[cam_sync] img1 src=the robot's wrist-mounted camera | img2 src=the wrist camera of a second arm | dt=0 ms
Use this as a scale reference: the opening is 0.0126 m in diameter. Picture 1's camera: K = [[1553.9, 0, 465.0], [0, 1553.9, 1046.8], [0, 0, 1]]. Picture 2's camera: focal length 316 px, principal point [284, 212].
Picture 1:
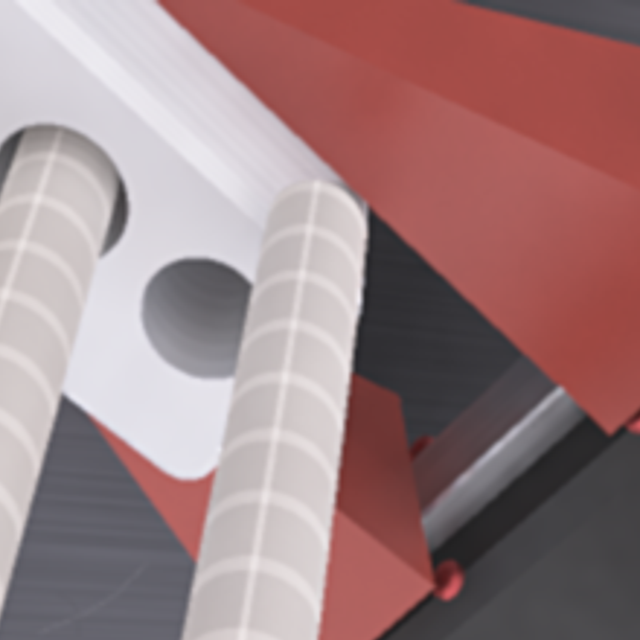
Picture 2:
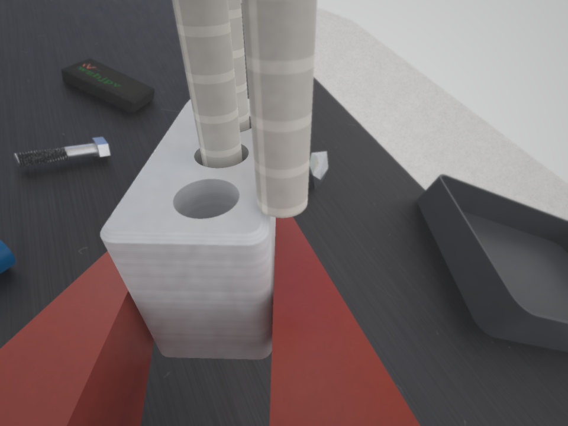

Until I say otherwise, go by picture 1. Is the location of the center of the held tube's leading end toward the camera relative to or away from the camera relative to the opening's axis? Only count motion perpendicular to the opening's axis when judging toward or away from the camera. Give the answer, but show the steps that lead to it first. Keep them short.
Picture 1: leading end at [316, 231], opening at [204, 320]
Picture 2: leading end at [282, 201], opening at [206, 197]
Let g be the gap along the axis, d the offset away from picture 1's camera, and s the offset to the right in picture 1
s ≈ 9.0 mm
In picture 1 it looks -10.1 mm out along the axis: 0.5 g + 0.86 d - 0.05 s = -10.1
In picture 2 it looks -3.2 mm out along the axis: 0.81 g - 0.13 d - 0.58 s = -3.2
Solving: g = 0.6 mm, d = -11.6 mm
Answer: toward
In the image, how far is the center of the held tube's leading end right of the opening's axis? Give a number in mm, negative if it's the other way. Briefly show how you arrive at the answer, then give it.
Leading end at [316, 231], opening at [204, 320]
Gap along the axis ≈ 0.7 mm
Pushed straight in, it lands at [316, 227]
Its miss has a component of 96.3 px right
Scale that way ≈ 10.71 px/mm
Offset = 96.3 / 10.71 = 9.0 mm
Answer: +9.0
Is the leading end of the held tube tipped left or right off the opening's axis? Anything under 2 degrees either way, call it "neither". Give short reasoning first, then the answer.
Leading end at [316, 231]
50 mm back along its center line: [262, 566]
If it were straight, that would be at [276, 567]
The difference has a component of 13.5 px left
At about 13.68 px/mm, that's 13.5 / 13.68 = 1.0 mm
Its rear end leans asin(1.0 / 50) = 1° that way, so its leading end points right
Answer: neither
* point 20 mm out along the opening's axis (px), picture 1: [182, 438]
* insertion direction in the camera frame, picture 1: [0.00, -0.81, 0.59]
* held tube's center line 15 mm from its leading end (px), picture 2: [281, 125]
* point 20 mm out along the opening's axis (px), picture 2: [186, 92]
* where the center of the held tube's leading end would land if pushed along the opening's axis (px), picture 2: [282, 204]
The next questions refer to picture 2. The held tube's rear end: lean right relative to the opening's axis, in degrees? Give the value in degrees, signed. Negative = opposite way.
-1
